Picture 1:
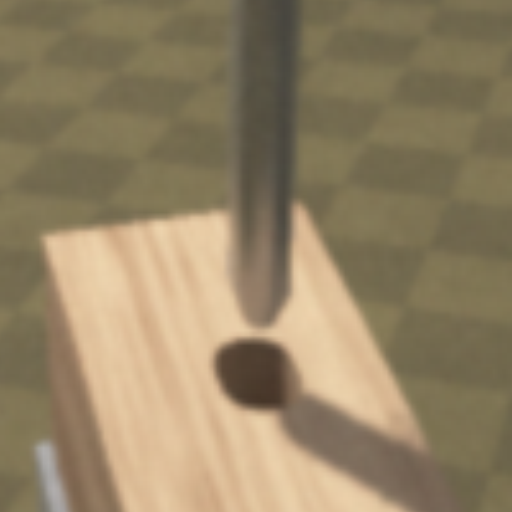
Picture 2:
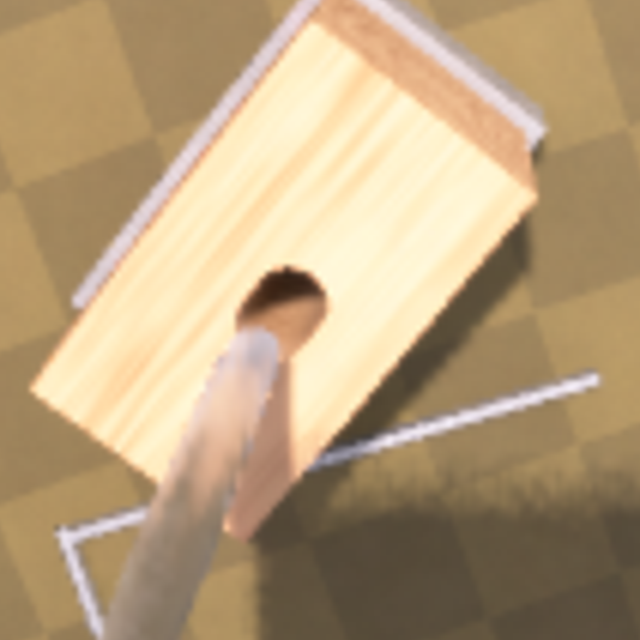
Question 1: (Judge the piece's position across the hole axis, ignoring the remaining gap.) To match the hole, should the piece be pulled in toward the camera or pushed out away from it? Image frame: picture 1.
Pushed out

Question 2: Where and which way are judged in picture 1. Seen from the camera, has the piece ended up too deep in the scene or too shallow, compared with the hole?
Too shallow

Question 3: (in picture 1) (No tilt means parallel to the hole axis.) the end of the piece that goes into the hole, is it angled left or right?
right

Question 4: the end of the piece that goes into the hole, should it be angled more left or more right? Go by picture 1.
left

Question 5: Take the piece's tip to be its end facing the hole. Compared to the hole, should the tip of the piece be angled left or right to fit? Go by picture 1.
Left.
